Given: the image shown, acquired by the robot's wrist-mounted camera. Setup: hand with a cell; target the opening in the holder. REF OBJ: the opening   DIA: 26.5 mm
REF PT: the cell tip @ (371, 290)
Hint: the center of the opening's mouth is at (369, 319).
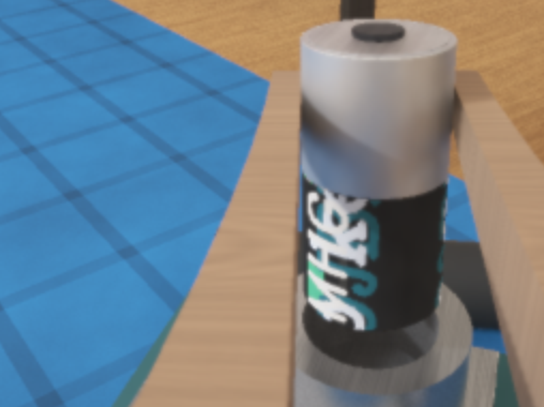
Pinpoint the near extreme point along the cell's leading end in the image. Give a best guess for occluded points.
(369, 332)
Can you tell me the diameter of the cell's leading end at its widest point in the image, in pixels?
138
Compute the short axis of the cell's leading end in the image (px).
77
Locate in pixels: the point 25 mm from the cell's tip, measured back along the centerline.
(374, 171)
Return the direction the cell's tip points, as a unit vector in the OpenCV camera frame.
[0.03, 0.94, 0.35]
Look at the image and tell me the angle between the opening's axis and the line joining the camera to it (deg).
49
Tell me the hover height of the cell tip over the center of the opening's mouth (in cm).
0.7
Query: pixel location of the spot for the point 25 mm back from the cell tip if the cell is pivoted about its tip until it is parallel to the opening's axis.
(375, 177)
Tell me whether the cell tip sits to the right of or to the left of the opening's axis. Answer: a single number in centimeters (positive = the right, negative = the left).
0.0
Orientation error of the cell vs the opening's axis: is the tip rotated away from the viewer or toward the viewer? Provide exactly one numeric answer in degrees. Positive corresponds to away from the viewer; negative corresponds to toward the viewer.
-5
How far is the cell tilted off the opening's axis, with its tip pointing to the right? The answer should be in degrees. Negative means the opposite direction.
1
